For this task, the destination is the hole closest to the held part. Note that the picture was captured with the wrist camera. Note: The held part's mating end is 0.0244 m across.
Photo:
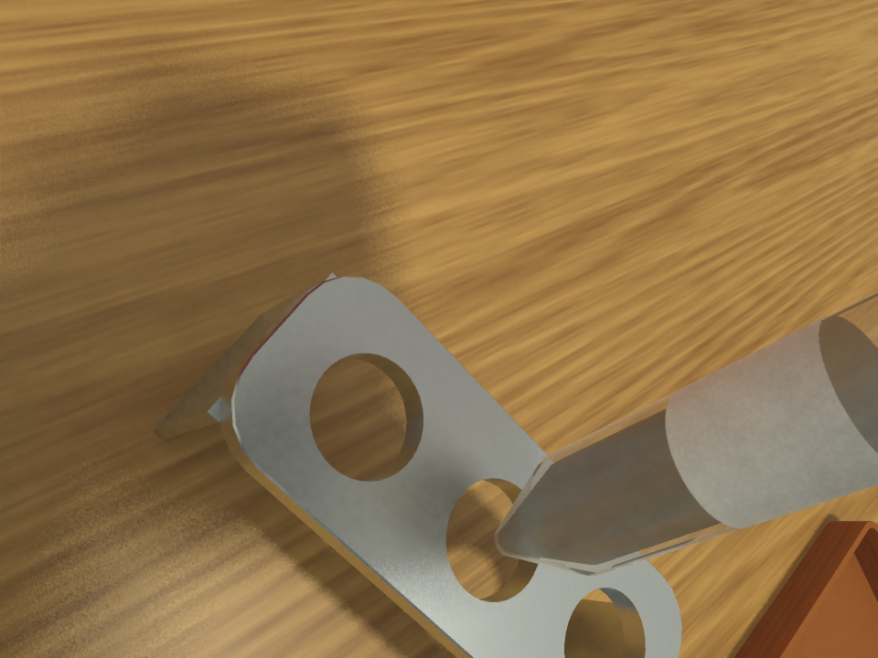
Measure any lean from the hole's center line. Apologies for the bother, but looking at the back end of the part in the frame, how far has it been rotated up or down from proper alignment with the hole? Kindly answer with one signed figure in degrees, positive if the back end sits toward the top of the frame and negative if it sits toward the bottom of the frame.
+16°
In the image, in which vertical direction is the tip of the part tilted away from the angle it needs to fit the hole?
Down
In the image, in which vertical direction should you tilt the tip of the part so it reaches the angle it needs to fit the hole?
Up
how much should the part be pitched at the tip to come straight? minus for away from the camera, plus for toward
-4°
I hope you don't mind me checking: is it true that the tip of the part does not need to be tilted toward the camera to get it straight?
Yes
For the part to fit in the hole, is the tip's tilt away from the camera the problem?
No
